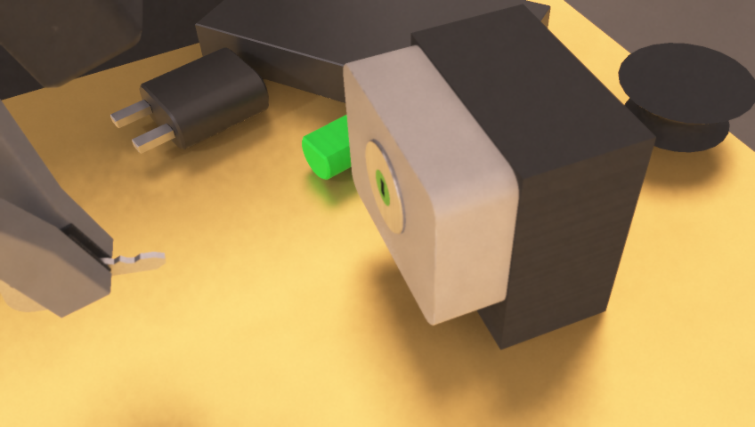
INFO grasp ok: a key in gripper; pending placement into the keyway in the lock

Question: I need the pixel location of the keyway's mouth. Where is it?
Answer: (382, 187)
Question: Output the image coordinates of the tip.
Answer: (165, 257)
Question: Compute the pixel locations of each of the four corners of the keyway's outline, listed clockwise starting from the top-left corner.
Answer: (380, 177), (384, 183), (384, 198), (381, 192)
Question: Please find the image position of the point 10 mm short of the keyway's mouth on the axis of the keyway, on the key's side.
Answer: (353, 196)
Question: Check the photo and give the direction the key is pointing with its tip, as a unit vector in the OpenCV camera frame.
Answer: [0.98, -0.14, 0.15]
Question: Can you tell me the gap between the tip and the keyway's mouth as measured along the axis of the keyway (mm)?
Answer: 70
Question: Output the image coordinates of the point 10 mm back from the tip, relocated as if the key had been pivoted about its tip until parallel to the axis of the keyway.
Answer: (131, 268)
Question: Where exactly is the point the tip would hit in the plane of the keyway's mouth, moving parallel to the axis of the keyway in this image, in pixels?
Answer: (383, 191)
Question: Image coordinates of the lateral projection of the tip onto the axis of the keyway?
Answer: (164, 254)
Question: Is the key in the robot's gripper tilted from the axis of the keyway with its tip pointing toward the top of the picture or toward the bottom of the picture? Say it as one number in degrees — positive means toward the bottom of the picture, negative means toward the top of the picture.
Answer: 9.0
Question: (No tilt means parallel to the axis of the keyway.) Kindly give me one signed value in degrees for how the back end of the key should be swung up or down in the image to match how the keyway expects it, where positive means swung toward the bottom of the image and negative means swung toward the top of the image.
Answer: +9.0°
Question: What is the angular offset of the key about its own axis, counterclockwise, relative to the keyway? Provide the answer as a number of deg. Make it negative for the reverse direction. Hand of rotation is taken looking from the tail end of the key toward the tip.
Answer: 1.7
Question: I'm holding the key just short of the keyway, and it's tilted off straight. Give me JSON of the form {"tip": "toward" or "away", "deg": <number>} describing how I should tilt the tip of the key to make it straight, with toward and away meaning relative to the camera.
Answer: {"tip": "away", "deg": 4.6}
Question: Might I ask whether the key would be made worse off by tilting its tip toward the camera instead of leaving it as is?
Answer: Yes
